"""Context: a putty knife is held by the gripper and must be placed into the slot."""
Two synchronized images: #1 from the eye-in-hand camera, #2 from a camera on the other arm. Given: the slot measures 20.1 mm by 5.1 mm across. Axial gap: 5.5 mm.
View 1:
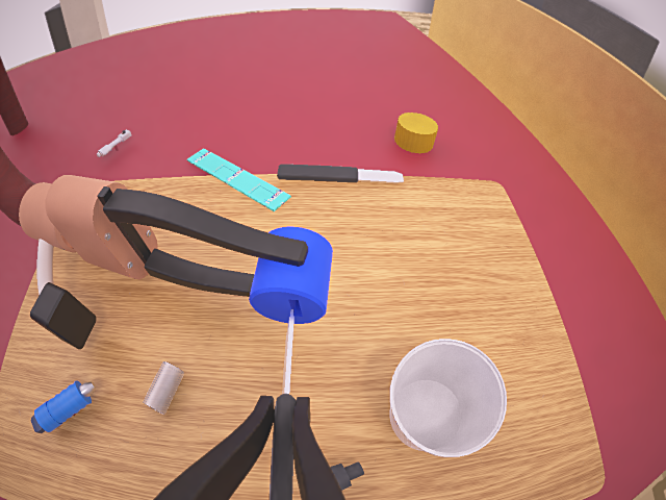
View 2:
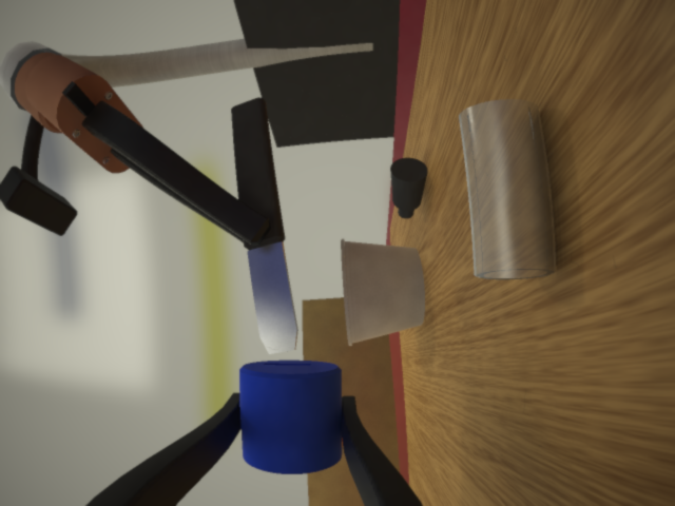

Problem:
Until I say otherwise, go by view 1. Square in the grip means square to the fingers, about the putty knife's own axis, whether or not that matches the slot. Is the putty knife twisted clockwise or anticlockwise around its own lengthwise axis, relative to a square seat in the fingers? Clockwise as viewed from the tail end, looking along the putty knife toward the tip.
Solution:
Clockwise

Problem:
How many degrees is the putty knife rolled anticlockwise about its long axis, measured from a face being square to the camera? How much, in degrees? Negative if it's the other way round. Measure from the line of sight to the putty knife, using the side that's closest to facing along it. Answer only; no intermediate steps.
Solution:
-4

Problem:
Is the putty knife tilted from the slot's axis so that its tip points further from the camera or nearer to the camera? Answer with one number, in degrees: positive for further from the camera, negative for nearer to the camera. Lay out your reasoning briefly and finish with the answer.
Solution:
If it were straight, the putty knife would be seen about 67° from end-on
It's seen about 55° from end-on
Its tail end leans 67 - 55 = 12° nearer to the camera, so its tip points further from the camera
Final answer: +12

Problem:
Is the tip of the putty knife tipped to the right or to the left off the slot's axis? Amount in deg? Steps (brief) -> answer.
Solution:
Tip at [290, 316]
50 mm back along its center line: [284, 406]
If it were straight, that would be at [276, 410]
The difference has a component of 7.4 px to the right
At about 2.19 px/mm, that's 7.4 / 2.19 = 3.4 mm
Its tail end leans asin(3.4 / 50) = 4° that way, so its tip points to the left
Final answer: 4 deg left

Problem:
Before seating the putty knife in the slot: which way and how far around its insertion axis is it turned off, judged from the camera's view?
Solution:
clockwise 14°

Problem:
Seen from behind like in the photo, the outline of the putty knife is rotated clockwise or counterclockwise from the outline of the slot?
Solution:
clockwise

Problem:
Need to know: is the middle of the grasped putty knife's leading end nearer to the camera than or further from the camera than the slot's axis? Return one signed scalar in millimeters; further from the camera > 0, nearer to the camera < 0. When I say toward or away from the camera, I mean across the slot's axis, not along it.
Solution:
-1.6

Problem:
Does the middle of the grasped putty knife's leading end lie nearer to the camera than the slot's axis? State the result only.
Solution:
Yes
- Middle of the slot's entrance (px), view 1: [295, 308]
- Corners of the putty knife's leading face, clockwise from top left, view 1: [291, 309], [293, 309], [290, 322], [288, 322]
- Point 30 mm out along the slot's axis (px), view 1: [287, 362]
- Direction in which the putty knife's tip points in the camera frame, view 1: [-0.01, -0.70, 0.71]
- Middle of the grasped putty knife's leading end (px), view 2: [282, 352]
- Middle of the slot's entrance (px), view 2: [287, 364]
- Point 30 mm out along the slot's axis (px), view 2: [287, 294]
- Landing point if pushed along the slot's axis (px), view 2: [282, 364]
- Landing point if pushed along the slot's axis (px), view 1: [292, 306]
